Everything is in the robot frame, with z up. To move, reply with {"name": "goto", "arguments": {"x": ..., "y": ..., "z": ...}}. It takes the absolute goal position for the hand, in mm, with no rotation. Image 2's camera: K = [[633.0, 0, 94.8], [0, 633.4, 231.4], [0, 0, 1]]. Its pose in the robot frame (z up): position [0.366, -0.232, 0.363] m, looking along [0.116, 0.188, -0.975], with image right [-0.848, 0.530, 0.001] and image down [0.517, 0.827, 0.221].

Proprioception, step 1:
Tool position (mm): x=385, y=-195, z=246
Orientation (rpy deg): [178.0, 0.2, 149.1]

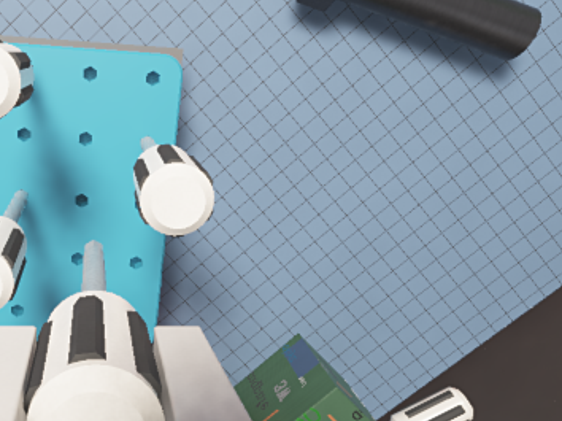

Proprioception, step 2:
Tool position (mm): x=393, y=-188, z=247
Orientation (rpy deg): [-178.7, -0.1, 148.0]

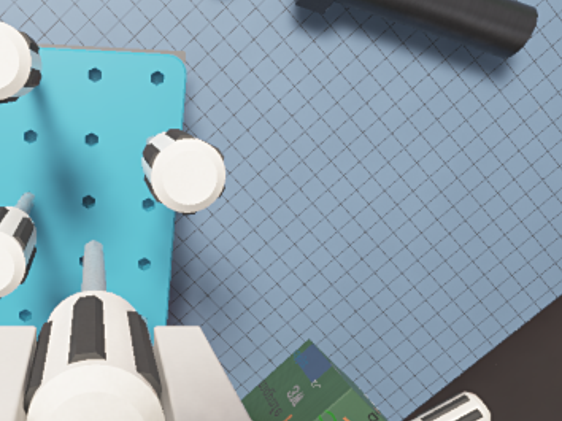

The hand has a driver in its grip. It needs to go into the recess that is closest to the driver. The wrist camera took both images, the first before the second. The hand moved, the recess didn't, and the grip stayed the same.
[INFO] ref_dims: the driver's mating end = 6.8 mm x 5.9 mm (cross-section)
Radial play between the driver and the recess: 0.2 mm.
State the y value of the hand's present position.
-188
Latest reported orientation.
[-178.7, -0.1, 148.0]
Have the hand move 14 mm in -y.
{"name": "goto", "arguments": {"x": 393, "y": -202, "z": 247}}
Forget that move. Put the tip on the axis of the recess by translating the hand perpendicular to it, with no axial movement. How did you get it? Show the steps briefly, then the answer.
Now at x=393, y=-188, z=247
Move by x=2, y=-2, z=0
x: 393 + 2 = 395
y: -188 - 2 = -190
z: 247 + 0 = 247
Answer: {"name": "goto", "arguments": {"x": 395, "y": -190, "z": 247}}
